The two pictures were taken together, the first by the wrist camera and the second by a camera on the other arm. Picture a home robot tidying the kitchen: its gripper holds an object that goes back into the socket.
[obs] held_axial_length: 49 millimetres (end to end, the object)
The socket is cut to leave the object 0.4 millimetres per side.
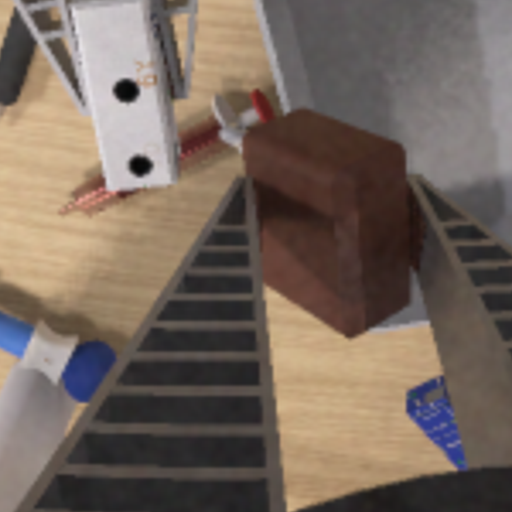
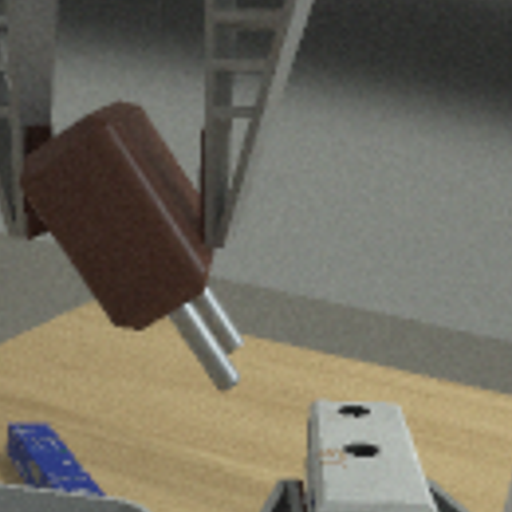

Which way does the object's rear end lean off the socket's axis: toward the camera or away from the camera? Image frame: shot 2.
toward
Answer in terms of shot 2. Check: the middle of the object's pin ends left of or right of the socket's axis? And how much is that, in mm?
left, 21.5 mm
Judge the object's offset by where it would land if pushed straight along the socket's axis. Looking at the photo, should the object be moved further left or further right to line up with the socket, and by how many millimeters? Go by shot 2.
Further right, 21.5 mm
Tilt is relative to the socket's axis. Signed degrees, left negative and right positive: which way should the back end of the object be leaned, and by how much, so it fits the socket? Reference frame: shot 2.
+33°
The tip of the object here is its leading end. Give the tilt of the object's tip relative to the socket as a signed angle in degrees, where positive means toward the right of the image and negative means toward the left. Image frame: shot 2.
+33°
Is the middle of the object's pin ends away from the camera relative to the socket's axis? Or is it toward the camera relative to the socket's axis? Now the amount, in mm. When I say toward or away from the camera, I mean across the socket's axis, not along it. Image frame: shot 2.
away, 8.8 mm
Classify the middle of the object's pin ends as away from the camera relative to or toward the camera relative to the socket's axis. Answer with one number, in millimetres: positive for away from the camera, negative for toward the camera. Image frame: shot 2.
8.8
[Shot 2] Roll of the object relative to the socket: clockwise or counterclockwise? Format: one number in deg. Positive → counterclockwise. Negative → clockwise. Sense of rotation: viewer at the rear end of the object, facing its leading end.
0
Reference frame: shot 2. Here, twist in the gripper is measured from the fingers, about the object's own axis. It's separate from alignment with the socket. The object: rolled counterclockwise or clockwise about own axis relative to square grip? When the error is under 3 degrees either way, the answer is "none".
counterclockwise
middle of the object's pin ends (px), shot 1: (233, 170)
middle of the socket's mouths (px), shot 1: (133, 129)
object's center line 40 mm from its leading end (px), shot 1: (354, 233)
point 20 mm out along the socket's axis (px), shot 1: (125, 172)
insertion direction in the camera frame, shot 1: [0.01, -0.38, 0.92]
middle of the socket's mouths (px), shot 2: (357, 429)
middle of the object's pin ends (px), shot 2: (233, 365)
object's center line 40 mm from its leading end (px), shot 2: (103, 169)
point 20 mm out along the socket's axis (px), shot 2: (365, 311)
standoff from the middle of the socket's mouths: 7.5 mm
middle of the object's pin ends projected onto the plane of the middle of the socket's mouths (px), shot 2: (232, 407)
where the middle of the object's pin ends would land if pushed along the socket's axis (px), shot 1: (232, 154)
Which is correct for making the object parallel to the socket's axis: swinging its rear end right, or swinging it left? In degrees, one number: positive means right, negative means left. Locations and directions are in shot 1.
-32
